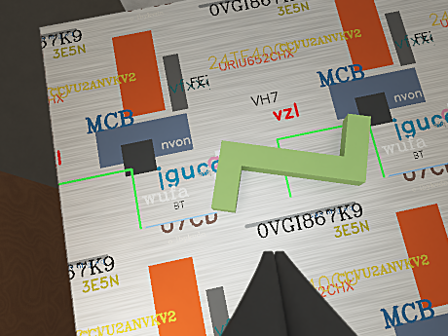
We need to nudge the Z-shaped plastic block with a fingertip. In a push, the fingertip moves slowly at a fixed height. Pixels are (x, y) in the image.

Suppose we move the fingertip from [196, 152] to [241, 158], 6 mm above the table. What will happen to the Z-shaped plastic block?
It slides along with almost no turn.
